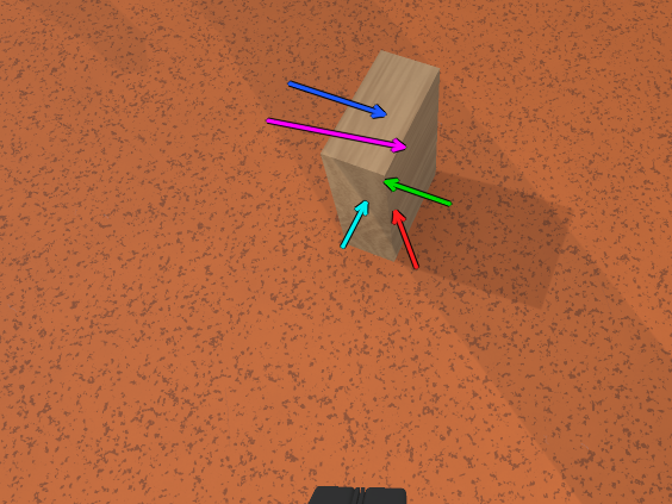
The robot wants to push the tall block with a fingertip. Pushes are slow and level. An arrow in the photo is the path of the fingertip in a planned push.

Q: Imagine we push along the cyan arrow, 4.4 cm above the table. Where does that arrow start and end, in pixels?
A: From (342, 246) to (365, 202)

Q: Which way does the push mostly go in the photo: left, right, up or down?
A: up

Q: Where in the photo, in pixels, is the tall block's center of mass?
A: (388, 165)

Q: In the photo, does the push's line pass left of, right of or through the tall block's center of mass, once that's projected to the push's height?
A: Through it

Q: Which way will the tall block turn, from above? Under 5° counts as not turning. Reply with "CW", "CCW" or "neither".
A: neither
